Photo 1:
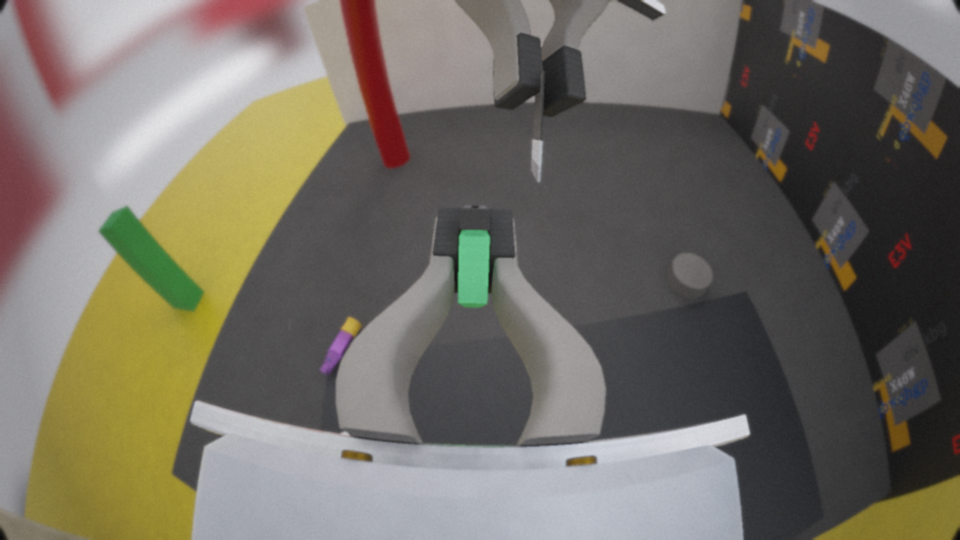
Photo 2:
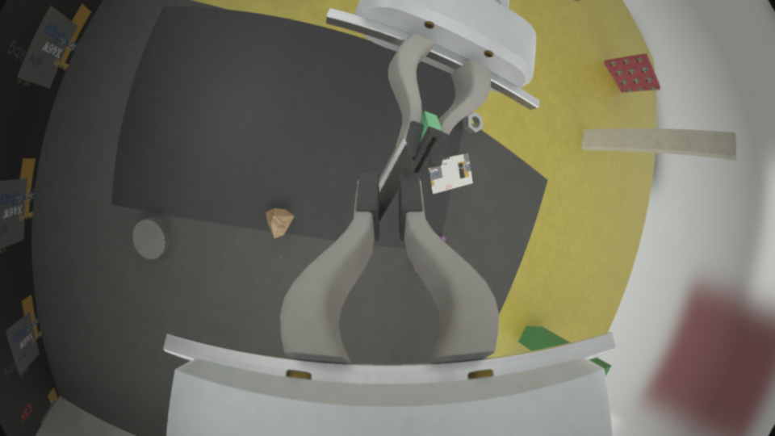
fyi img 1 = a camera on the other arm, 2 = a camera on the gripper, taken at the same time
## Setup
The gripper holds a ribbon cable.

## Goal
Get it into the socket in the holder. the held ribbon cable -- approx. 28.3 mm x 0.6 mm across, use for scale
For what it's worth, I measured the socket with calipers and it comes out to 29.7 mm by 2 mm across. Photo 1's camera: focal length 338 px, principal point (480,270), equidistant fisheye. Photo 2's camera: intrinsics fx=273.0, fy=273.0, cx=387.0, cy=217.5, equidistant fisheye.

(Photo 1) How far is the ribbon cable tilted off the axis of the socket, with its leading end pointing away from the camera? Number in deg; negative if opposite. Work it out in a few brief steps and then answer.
If it were straight, the ribbon cable would be seen about 94° from end-on
It's seen about 84° from end-on
Its back end leans 94 - 84 = 10° towards the camera, so its leading end points away from the camera
So: 10
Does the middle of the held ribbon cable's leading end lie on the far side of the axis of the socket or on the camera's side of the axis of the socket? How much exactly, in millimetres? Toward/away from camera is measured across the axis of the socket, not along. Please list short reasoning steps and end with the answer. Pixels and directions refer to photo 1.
Photo 1: leading end at (535,175), socket at (475,206)
Photo 2: leading end at (387,164), socket at (420,163)
Let g be the gap along the axis, d the offset away from photo 1's camera, and s the offset to the right in photo 1
s ≈ 16.3 mm
In photo 1 it looks 9.5 mm out along the axis: 1.0 g + 0.02 d = 9.5
In photo 2 it looks -1.9 mm out along the axis: 0.56 g + 0.65 d - 0.51 s = -1.9
Solving: g = 9.5 mm, d = 1.7 mm
So: far side, 1.7 mm
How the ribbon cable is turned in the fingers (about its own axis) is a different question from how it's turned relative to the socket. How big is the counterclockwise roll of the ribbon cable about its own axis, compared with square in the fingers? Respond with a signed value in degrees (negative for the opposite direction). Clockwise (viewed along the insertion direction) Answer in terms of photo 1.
-27
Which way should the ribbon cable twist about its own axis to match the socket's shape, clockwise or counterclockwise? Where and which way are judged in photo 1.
counterclockwise
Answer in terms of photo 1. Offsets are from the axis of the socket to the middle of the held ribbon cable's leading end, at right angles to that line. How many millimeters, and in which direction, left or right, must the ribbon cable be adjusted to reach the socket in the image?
16.3 mm, left
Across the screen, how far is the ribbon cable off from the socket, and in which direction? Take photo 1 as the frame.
16.3 mm to the right
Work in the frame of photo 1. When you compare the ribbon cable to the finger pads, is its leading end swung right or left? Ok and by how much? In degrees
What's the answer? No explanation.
right, 4 degrees
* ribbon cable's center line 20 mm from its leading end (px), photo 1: (538,104)
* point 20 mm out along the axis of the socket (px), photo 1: (477,135)
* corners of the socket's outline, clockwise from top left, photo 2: (432,137), (436,138), (409,187), (406,186)
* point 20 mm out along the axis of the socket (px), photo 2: (425,190)
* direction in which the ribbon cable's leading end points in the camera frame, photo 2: [-0.07, -0.57, 0.82]
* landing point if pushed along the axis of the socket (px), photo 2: (387,153)
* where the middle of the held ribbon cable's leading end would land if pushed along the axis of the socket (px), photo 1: (533,208)
